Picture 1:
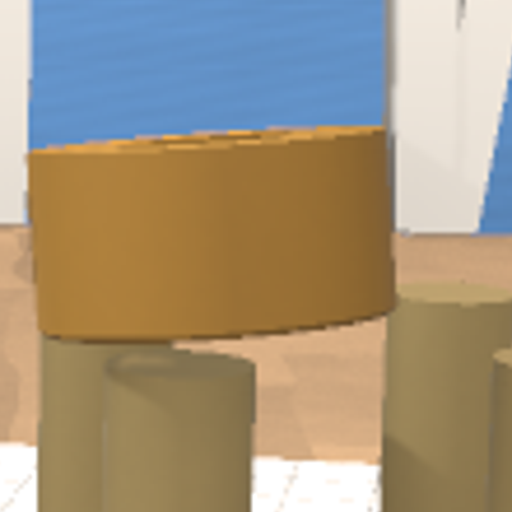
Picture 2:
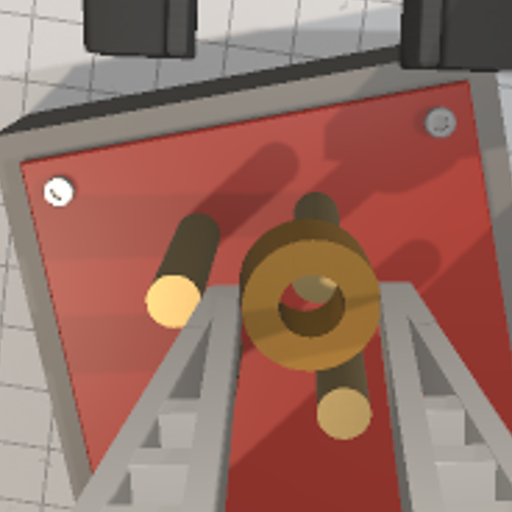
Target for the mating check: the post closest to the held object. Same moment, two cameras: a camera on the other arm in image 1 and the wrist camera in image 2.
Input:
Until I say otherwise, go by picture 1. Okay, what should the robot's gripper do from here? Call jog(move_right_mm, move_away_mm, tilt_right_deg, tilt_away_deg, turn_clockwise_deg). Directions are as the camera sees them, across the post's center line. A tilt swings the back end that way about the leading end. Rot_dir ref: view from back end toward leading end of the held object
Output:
jog(-1.7, -0.1, 6, -4, 0)
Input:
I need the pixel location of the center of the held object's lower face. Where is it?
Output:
x=218, y=321
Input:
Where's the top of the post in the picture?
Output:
x=181, y=364
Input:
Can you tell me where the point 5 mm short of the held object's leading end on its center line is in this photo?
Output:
x=210, y=215
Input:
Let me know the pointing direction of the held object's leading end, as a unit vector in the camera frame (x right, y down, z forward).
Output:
[0.07, 0.99, 0.08]
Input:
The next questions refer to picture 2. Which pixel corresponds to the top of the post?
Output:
x=318, y=276
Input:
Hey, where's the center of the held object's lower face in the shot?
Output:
x=305, y=281
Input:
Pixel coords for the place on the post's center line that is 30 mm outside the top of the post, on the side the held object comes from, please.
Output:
x=321, y=355
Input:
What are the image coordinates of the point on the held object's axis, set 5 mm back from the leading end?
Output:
x=309, y=295
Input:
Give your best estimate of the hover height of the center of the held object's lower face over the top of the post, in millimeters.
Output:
2.0 mm
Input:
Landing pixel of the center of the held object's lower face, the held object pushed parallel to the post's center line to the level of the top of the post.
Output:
x=305, y=277
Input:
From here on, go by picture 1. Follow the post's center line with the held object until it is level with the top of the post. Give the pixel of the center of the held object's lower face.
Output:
x=216, y=364
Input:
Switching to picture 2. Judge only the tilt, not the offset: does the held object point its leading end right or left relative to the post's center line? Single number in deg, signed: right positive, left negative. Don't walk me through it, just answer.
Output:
-5
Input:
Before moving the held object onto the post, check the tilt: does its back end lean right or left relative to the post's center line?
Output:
Right
